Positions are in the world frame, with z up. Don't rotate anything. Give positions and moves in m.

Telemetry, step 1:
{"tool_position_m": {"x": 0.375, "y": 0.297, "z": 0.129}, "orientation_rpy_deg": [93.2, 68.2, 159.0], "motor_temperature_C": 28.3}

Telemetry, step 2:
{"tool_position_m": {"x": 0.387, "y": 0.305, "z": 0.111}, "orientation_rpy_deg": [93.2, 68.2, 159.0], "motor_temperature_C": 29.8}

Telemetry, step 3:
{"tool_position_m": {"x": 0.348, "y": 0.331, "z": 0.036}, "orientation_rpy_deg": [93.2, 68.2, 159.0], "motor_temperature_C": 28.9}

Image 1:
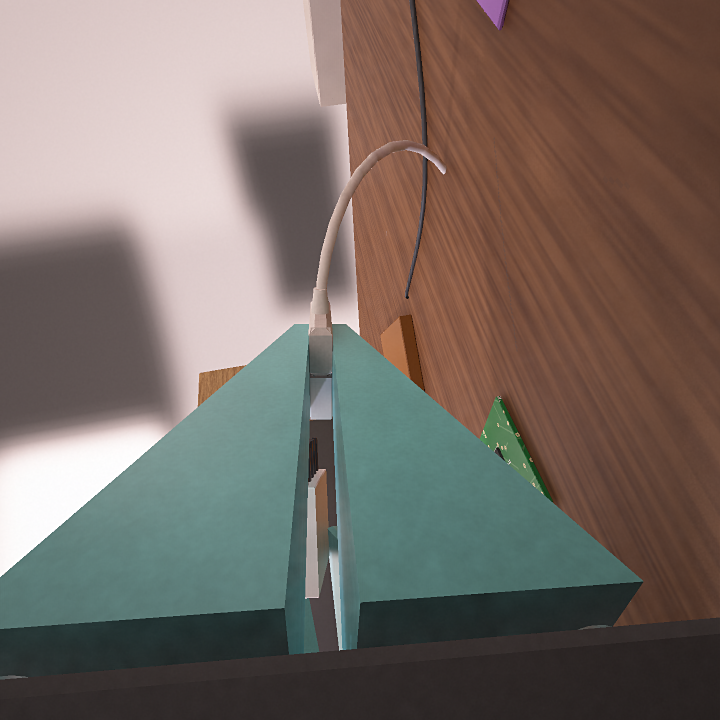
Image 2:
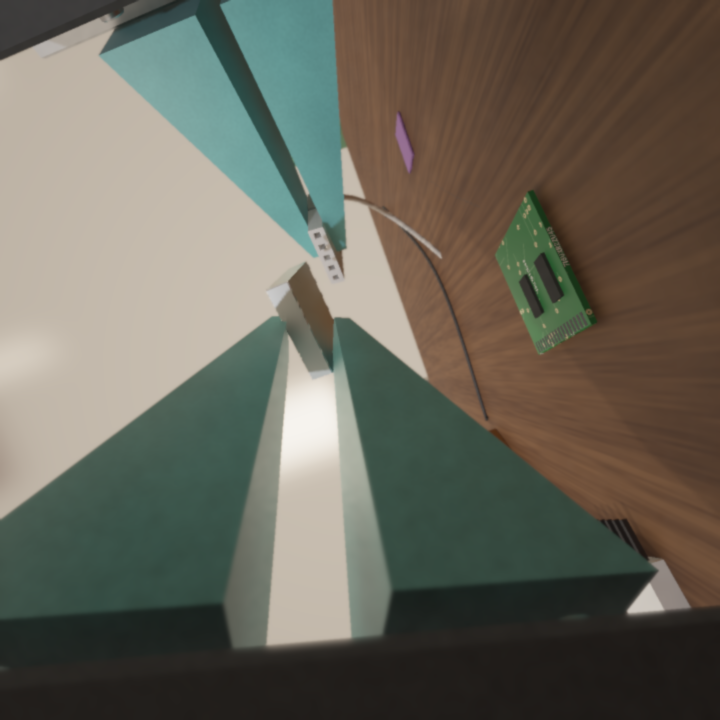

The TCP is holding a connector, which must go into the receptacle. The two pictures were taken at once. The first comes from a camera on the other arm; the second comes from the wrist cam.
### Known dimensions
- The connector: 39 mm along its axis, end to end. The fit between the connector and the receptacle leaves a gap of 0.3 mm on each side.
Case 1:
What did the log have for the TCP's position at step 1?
{"x": 0.375, "y": 0.297, "z": 0.129}
